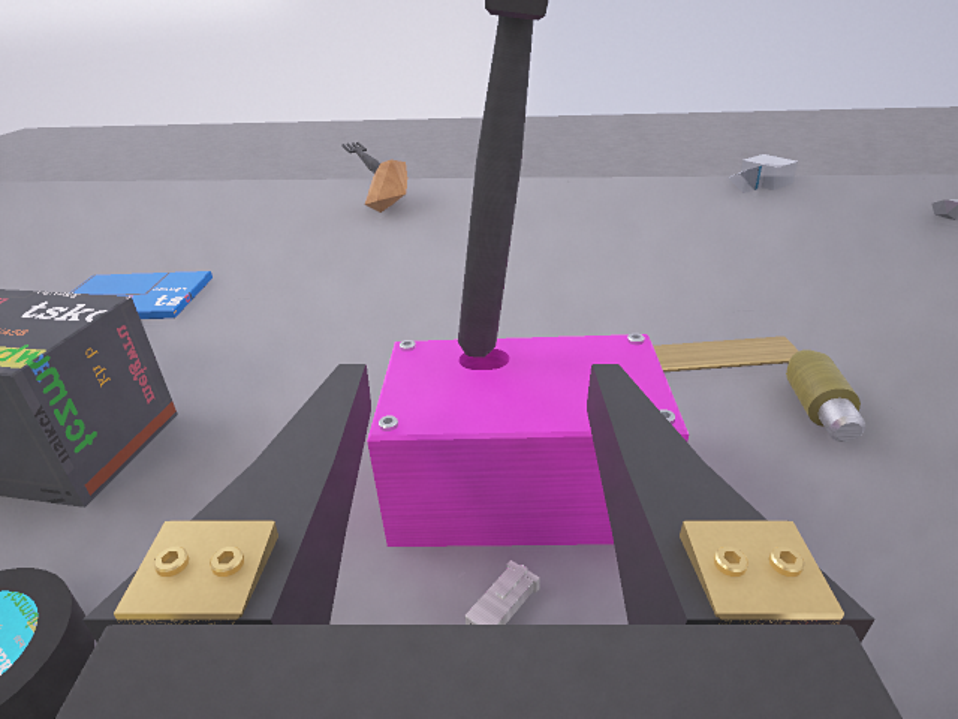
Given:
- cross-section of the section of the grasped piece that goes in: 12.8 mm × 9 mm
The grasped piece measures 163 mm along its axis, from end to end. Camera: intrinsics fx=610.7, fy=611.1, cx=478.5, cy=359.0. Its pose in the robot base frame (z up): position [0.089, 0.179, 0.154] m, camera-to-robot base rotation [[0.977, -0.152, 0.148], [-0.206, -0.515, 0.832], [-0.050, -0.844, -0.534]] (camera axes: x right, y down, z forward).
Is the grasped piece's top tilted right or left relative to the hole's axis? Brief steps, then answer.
Bottom at (475, 353)
50 mm back along its center line: (493, 205)
If it were straight, that would be at (466, 205)
The difference has a component of 27.1 px right
At about 3.45 px/mm, that's 27.1 / 3.45 = 7.9 mm
Its top leans asin(7.9 / 50) = 9° that way, so its bottom points left
Answer: right

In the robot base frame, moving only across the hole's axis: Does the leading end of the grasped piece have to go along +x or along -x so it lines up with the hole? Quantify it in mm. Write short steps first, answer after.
Move right ≈ 2.7 mm, along [0.98, -0.18, 0.00]
Move to the far side ≈ -0.5 mm, along [0.18, 0.98, 0.00]
x: 2.7 × 0.98 + -0.5 × 0.18 = 2.6 mm
Answer: +x, 2.6 mm

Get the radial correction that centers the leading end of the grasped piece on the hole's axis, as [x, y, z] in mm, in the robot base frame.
[2.6, -0.9, 0.0]

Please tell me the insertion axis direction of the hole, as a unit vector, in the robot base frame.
[0.00, 0.00, -1.00]

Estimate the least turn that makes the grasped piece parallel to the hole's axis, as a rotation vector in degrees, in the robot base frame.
[-1, -9, 0]

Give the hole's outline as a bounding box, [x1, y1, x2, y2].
[459, 348, 509, 370]

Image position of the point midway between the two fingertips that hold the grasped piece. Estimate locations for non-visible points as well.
(513, 16)

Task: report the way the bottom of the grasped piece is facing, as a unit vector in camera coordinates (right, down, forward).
[-0.11, 0.85, 0.51]

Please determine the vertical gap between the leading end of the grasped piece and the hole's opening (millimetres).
2.3 mm

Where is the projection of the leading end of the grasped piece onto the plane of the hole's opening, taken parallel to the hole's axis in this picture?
(476, 358)

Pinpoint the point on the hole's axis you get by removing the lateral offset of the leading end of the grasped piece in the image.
(483, 353)

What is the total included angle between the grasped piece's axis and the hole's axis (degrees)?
9°
